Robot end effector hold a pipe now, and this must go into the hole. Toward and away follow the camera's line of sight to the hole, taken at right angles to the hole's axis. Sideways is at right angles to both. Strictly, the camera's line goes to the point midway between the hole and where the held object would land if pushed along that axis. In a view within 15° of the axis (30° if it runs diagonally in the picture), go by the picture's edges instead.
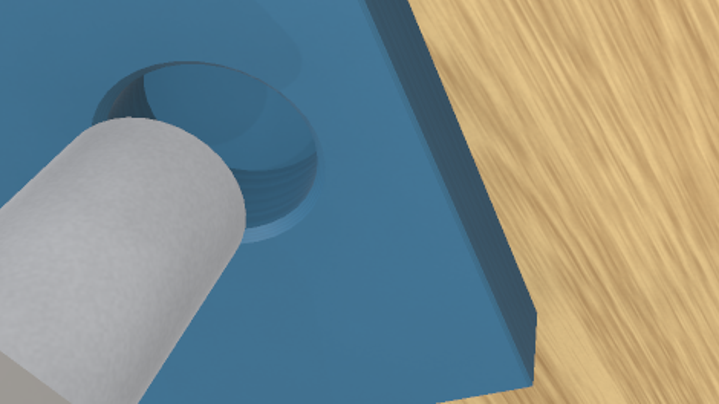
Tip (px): (151, 202)
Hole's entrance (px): (209, 157)
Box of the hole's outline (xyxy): [102, 71, 314, 236]
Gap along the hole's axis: 13.9 mm
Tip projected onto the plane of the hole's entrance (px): (185, 143)
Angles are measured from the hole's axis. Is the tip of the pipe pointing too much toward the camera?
No
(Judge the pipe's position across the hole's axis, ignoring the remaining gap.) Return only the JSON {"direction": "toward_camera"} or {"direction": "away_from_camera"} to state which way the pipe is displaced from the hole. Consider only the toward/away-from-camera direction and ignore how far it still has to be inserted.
{"direction": "toward_camera"}
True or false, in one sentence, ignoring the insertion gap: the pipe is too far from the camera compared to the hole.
False, it is not too far from the camera.
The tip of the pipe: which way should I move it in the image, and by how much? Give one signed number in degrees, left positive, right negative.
7°
